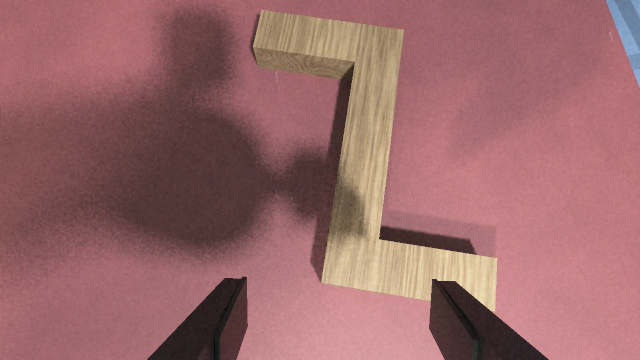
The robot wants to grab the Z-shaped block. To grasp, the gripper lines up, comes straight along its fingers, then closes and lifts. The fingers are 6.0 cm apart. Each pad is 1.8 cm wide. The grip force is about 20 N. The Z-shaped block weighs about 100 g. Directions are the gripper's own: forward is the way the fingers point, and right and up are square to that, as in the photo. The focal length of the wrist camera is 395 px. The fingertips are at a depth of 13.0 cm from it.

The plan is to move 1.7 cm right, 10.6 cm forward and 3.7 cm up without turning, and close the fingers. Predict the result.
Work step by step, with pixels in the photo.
Open fingertips: (309, 155) and (412, 156)
Their height above the table: 1.6 cm
Way in: clear.
The fingers overlap it by 1.2 cm from their tips.
Width at the pads: 2.9 cm
Once gripped, the pads press on it about 5° from head-on.
Weight: about 100 g
Center of mass: (363, 151)
The pads can hold that.
Answer: It's held firmly, and lifts cleanly.
